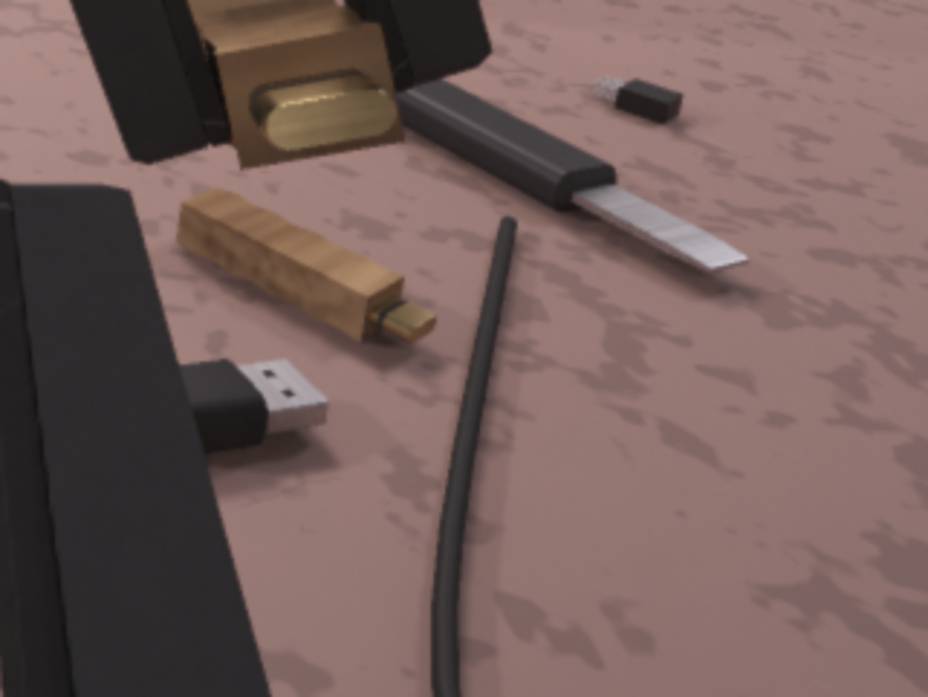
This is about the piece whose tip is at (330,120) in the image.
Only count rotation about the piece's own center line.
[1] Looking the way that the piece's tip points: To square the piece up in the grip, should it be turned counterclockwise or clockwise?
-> Clockwise
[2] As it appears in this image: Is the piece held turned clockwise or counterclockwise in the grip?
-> Clockwise
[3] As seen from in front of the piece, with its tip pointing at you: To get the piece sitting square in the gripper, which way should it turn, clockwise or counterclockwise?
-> Counterclockwise
